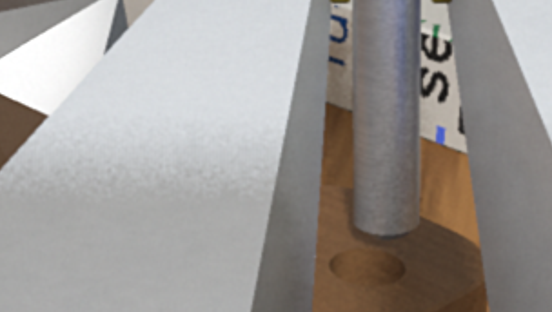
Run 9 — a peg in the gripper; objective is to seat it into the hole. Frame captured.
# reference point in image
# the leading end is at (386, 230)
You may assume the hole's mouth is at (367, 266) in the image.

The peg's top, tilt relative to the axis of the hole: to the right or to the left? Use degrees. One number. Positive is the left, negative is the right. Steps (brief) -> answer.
Leading end at (386, 230)
20 mm back along its center line: (386, 50)
If it were straight, that would be at (399, 53)
The difference has a component of 13.1 px to the left
At about 9.63 px/mm, that's 13.1 / 9.63 = 1.4 mm
Its top leans asin(1.4 / 20) = 4° that way, so its leading end points to the right
Final answer: +4
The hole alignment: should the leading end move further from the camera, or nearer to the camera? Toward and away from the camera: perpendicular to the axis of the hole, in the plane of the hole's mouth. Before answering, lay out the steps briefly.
Leading end at (386, 230), hole at (367, 266)
Gap along the axis ≈ 2.4 mm
Pushed straight in, it lands at (384, 250)
Its miss has a component of 17.4 px further from the camera
Scale that way ≈ 4.53 px/mm
Offset = 17.4 / 4.53 = 3.8 mm
Final answer: Nearer
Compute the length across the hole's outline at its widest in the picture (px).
77 px
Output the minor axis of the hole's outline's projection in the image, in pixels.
37 px
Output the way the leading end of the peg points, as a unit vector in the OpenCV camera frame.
[0.00, 0.98, 0.19]
